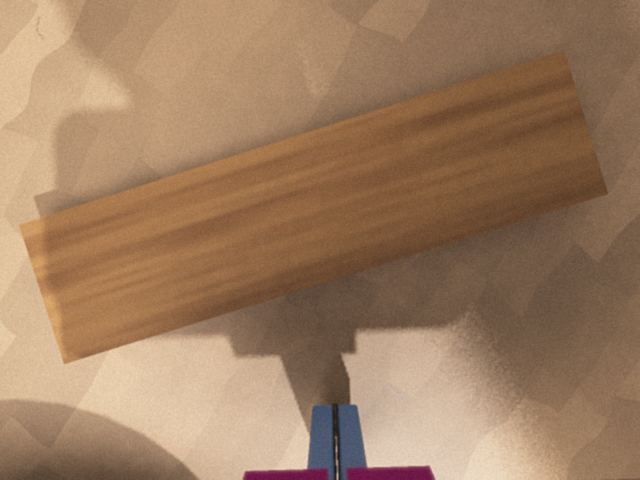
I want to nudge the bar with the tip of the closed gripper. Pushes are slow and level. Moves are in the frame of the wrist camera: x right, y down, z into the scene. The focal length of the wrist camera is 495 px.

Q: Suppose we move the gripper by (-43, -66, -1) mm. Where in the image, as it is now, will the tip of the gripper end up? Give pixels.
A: (184, 203)

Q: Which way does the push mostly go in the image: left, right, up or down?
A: up

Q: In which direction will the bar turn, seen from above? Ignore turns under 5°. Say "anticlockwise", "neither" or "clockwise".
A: clockwise
